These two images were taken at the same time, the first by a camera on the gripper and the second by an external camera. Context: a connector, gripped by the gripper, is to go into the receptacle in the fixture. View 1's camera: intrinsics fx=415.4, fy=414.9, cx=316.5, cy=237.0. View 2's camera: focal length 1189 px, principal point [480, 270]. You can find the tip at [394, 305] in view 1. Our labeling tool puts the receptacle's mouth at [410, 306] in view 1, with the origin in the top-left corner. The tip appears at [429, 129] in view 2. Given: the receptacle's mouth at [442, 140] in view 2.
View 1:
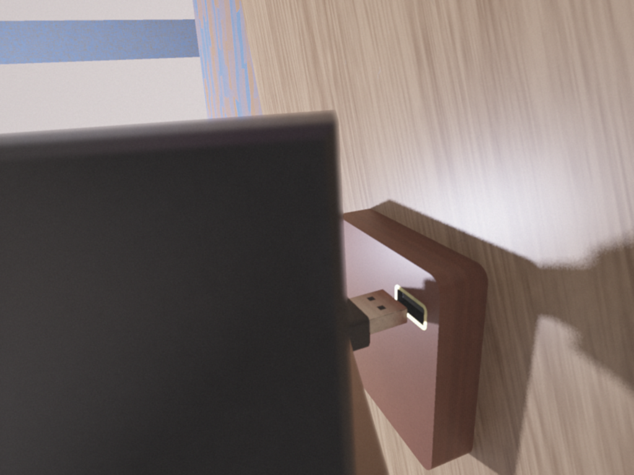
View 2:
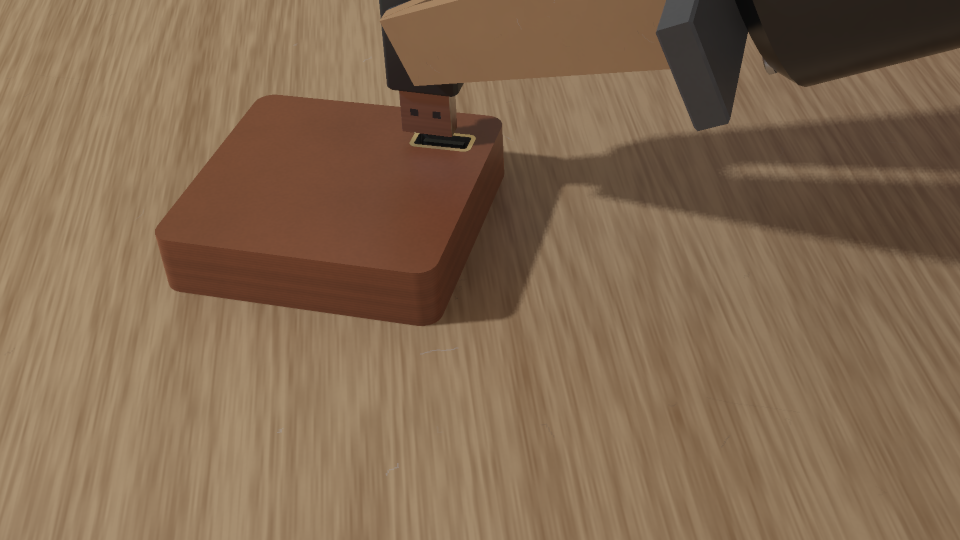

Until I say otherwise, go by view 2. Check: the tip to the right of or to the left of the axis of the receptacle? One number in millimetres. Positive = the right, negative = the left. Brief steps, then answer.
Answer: Tip at [429, 129], receptacle at [442, 140]
Gap along the axis ≈ 2.9 mm
Pushed straight in, it lands at [430, 140]
Its miss has a component of 11.8 px to the left
Scale that way ≈ 4.32 px/mm
Offset = 11.8 / 4.32 = 2.7 mm
=> -2.7

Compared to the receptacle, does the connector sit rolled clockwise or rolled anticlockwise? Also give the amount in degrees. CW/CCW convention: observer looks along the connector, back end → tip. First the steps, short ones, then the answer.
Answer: Across its tip, its midline runs from [405, 126] to [454, 132]
Matched to the receptacle, that would run from [405, 126] to [454, 132]
So it's rolled about 0°
=> 0 degrees

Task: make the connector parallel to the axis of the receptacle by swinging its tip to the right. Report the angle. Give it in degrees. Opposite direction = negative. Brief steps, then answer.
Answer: Tip at [429, 129]
10 mm back along its center line: [427, 92]
If it were straight, that would be at [426, 91]
The difference has a component of 0.7 px to the right
At about 4.45 px/mm, that's 0.7 / 4.45 = 0.2 mm
Its back end leans asin(0.2 / 10) = 1° that way, so its tip points to the left
=> 1
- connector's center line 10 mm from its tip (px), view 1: [361, 314]
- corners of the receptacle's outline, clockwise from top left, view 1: [397, 287], [424, 308], [423, 326], [397, 304]
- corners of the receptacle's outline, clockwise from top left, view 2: [419, 132], [471, 137], [466, 149], [413, 143]
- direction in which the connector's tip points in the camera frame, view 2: [0.03, 0.77, 0.64]
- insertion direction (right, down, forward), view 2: [0.05, 0.78, 0.62]
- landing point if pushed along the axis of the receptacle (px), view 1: [404, 302]
